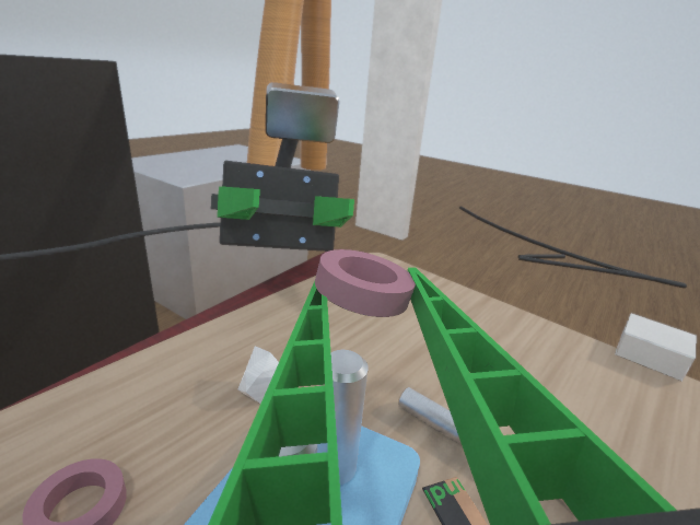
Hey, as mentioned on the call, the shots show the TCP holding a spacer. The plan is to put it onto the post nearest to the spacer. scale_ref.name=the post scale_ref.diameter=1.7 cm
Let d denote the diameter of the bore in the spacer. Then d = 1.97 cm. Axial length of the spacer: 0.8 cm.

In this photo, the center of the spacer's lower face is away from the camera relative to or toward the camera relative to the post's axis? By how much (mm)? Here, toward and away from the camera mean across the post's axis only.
Away, 4 mm
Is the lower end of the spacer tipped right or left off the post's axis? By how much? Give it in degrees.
Left, 10°
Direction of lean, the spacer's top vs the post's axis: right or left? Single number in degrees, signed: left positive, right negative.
-10
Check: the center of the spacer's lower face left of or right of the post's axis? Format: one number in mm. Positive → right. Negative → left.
4
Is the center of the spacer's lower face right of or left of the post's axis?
Right
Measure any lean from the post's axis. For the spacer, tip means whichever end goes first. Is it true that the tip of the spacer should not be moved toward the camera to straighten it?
Yes
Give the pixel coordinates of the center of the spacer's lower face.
[361, 292]
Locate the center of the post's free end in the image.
[344, 361]
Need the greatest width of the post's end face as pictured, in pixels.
37 px
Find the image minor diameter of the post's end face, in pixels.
24 px
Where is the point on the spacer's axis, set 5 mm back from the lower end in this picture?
[365, 278]
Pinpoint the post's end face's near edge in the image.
[343, 374]
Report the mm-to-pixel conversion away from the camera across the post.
1.9
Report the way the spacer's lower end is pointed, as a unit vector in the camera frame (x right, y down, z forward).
[-0.25, 0.90, 0.35]
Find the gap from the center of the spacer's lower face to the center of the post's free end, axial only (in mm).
26 mm
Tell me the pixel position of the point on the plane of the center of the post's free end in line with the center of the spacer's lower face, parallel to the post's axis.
[355, 354]
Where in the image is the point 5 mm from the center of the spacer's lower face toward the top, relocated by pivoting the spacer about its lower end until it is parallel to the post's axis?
[362, 278]
